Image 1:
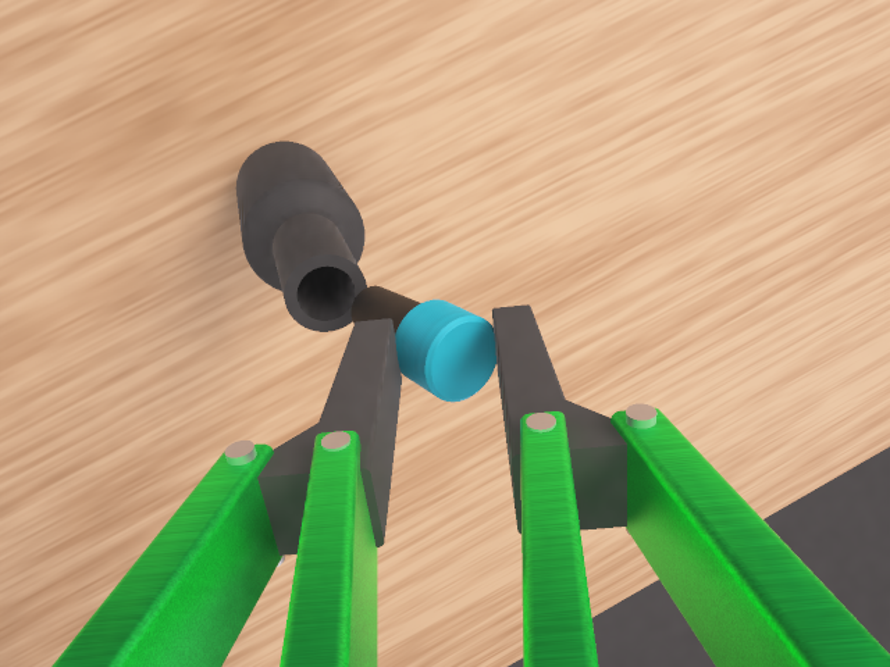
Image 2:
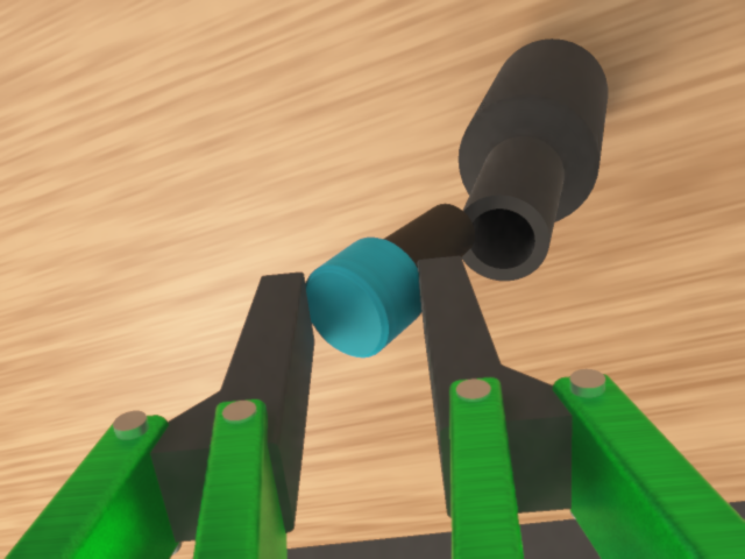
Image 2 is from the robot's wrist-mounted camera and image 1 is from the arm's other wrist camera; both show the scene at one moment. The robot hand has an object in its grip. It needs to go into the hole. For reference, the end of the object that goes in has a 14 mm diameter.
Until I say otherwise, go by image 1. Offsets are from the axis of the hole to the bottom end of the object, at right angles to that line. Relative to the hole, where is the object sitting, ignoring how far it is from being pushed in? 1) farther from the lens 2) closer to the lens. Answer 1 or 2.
1

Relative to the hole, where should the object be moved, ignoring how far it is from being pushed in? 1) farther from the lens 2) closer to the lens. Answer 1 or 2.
2

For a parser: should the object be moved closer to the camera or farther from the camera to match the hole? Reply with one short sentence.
It should be moved closer to the camera.

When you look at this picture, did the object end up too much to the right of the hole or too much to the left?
right

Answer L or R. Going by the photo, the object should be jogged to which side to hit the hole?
L

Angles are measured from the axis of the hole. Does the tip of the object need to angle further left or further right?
Further right

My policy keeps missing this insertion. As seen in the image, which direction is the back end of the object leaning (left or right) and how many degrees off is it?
Right, 19 degrees
